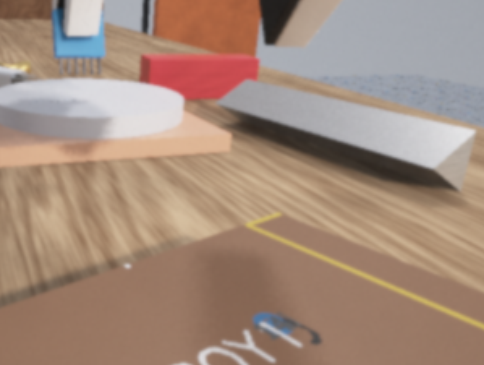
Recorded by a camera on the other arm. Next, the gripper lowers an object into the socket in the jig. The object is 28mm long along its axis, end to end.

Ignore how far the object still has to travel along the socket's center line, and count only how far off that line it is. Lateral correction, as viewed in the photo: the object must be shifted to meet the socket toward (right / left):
Left
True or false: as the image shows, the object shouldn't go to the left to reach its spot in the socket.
False
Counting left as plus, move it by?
11.4 mm
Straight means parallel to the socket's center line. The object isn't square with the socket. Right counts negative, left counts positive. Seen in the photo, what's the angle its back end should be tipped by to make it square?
-4°
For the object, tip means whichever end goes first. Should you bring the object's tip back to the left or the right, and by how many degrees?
The left, 4°
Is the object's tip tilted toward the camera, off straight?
Yes.
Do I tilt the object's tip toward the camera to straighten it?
No.
